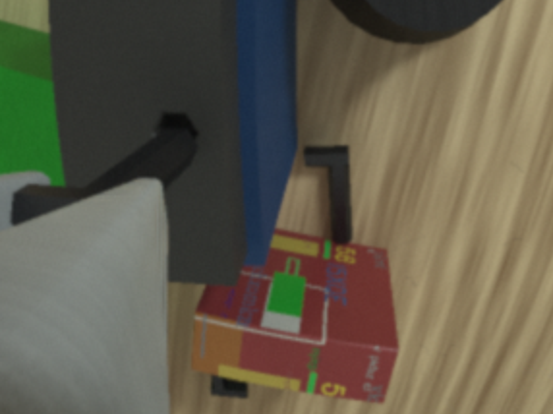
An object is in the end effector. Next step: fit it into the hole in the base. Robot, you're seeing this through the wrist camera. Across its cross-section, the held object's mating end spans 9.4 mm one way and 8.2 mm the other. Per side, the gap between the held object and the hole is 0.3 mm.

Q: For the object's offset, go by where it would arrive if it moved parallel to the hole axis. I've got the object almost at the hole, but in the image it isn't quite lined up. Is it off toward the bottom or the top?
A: bottom

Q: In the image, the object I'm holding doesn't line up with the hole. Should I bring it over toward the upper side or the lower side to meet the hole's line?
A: upper

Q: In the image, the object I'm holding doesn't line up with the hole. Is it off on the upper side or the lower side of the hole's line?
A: lower

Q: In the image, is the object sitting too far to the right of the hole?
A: Yes

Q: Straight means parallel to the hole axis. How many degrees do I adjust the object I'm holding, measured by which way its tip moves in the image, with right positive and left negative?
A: -5°

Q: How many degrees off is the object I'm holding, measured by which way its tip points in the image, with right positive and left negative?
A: 5°
